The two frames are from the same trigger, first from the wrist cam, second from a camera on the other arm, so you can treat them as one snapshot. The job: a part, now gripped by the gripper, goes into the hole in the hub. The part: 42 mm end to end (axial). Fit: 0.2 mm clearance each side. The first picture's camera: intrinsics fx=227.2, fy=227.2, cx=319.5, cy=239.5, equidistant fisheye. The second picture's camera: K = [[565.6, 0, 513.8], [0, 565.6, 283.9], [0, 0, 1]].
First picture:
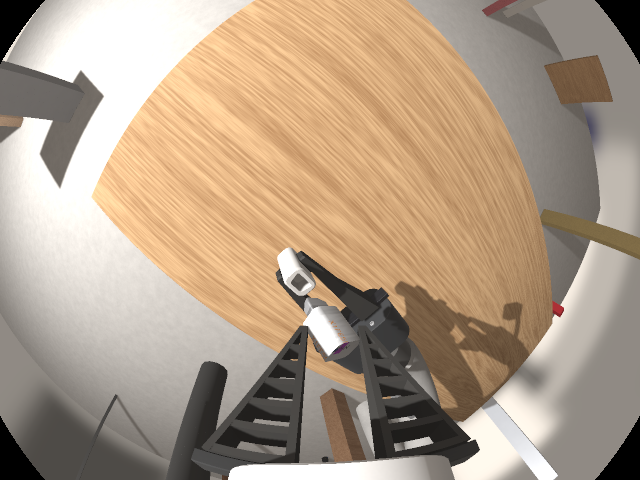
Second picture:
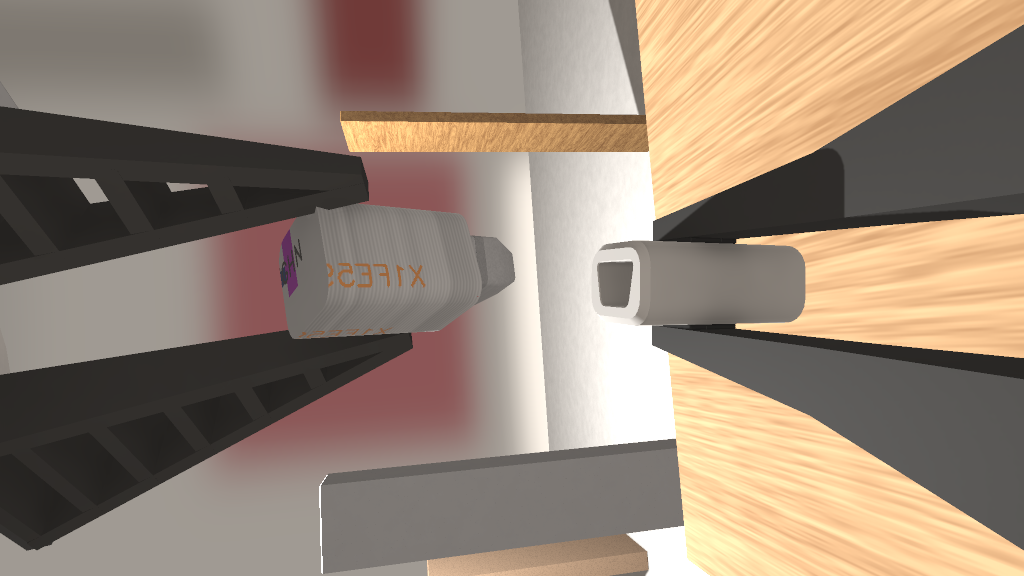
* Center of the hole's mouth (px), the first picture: (300, 283)
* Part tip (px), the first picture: (310, 301)
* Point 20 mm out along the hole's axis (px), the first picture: (306, 297)
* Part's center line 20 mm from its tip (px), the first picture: (325, 323)
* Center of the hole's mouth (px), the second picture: (613, 283)
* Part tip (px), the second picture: (501, 274)
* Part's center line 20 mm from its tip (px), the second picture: (417, 273)
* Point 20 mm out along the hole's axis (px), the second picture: (530, 283)
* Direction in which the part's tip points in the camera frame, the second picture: [0.78, 0.00, 0.63]
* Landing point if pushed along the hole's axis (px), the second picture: (613, 276)
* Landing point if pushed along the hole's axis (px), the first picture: (301, 281)

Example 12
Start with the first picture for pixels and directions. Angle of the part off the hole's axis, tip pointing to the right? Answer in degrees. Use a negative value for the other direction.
-6.8

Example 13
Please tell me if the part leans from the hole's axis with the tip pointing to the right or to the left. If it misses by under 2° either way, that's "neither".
Left

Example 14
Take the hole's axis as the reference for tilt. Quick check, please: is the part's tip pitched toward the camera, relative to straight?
Yes

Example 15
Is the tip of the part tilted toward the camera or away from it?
toward

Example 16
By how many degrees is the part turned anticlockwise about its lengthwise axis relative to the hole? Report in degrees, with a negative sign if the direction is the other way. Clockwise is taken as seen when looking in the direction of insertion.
25.0

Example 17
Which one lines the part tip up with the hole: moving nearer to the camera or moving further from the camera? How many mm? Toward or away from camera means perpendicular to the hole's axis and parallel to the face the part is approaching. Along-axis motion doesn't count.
0.9 mm further
